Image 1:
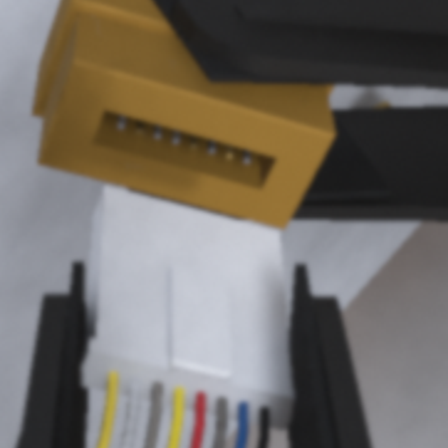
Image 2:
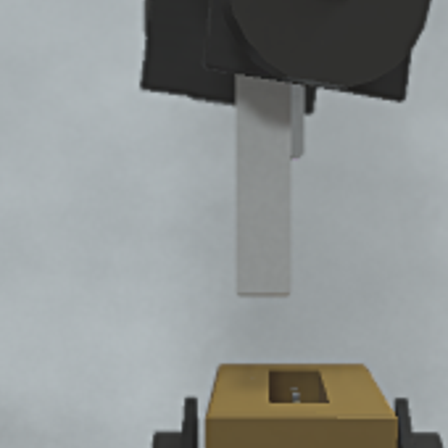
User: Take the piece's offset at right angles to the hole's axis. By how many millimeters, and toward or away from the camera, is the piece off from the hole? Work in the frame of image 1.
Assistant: 4 mm away from the camera.

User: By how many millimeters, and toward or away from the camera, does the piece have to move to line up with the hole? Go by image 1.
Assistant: 4 mm toward the camera.

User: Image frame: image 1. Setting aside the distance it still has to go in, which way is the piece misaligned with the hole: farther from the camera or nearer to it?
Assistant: Farther

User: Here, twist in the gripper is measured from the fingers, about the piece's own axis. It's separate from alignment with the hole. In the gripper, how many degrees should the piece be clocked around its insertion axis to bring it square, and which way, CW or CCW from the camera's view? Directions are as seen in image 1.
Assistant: 18° CCW
